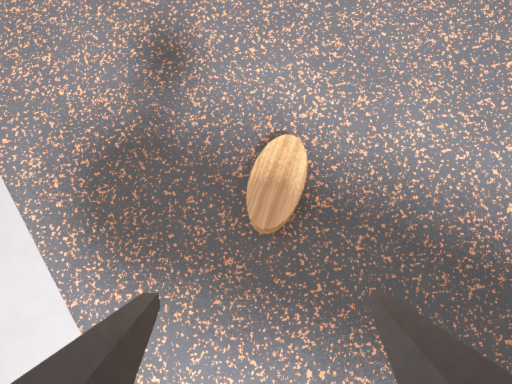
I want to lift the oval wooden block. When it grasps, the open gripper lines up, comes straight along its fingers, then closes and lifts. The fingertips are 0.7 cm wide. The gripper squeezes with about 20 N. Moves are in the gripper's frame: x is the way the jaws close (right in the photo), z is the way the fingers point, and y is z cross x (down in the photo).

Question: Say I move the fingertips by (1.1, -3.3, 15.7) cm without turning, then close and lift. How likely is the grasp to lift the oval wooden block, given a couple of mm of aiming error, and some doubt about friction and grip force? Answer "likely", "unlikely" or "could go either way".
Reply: unlikely

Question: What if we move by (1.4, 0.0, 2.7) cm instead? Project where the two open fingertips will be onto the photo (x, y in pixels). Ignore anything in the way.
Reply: (210, 265) and (385, 264)

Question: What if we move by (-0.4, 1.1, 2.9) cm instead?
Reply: (171, 286) and (340, 285)

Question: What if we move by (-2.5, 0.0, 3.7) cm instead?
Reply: (128, 255) and (291, 254)

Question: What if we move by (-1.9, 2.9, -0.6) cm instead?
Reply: (111, 380) and (317, 380)

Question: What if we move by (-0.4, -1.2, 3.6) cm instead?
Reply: (171, 231) and (340, 230)

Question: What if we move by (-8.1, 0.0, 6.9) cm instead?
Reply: (46, 231) and (183, 230)

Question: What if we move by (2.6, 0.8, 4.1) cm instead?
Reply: (239, 267) and (399, 266)
